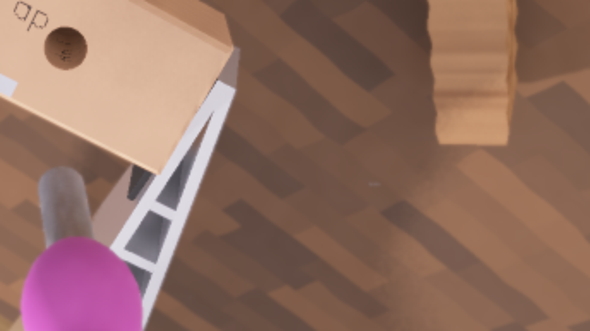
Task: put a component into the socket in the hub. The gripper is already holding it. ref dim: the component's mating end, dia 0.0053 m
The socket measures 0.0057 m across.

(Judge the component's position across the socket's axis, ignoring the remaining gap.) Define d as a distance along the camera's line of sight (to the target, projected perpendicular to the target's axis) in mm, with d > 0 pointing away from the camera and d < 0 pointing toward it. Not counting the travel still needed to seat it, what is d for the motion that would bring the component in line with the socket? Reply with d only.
-6.2
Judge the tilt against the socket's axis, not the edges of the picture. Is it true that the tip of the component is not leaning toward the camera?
No
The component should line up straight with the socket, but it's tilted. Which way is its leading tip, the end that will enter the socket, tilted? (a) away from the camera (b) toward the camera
b
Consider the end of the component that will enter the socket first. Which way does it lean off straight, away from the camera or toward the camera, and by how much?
Toward the camera, 7°
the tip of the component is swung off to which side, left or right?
left
